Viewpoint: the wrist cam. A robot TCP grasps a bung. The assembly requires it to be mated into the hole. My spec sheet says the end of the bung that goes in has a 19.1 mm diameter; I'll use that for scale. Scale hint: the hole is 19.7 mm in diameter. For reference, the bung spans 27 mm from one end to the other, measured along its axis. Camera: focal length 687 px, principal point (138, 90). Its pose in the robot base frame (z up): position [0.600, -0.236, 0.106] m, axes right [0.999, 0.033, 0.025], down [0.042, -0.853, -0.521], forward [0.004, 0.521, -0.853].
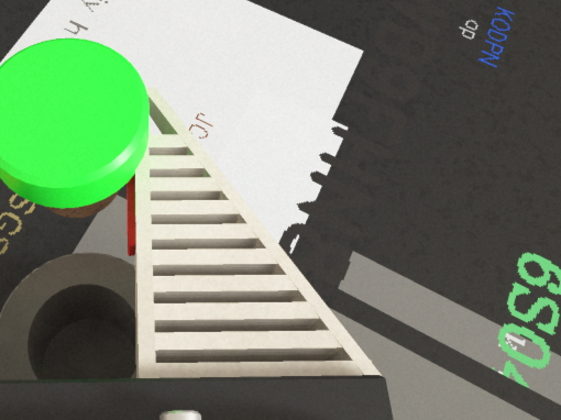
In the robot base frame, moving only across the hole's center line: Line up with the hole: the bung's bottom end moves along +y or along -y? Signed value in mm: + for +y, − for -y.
-29.2
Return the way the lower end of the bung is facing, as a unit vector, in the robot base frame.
[0.03, 0.01, -1.00]
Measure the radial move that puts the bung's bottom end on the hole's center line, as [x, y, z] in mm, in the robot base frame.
[3.4, -29.2, 0.0]
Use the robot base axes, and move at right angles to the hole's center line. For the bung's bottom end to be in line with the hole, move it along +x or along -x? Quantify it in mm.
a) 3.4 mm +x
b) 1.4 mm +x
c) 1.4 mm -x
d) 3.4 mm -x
a
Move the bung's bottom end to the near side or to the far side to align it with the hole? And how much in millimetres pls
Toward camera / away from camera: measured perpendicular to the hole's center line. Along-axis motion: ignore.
near side, 29.2 mm
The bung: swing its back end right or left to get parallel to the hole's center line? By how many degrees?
right, 2°
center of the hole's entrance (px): (85, 341)
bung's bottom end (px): (77, 175)
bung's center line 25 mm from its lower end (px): (64, 111)
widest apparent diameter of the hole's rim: 120 px
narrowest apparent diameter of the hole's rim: 113 px
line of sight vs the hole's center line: 12°
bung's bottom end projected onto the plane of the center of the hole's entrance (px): (78, 183)
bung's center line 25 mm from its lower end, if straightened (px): (69, 109)
